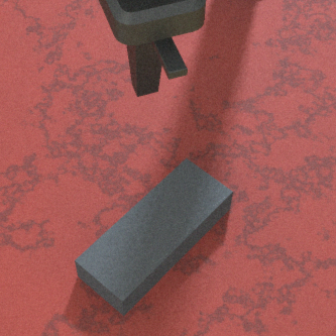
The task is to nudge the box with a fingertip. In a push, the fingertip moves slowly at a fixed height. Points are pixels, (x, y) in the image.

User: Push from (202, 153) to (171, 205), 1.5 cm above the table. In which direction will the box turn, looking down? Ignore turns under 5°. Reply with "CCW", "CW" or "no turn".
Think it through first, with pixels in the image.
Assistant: In the image, it goes mostly down.
The center of mass is at (156, 233).
The push's line passes through the center of mass.
Pushing down, through the center of mass, slides it with almost no turn.
Answer: no turn
